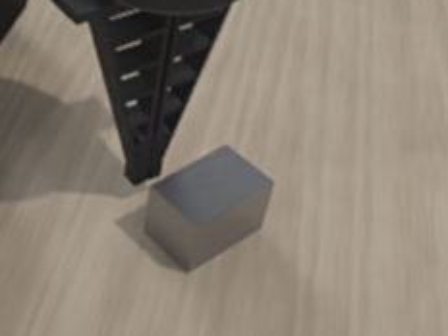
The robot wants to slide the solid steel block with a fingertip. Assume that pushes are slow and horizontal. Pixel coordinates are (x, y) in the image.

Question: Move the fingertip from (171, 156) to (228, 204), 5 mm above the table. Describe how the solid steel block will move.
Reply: It slides, and turns clockwise by about 25° (seen from above).
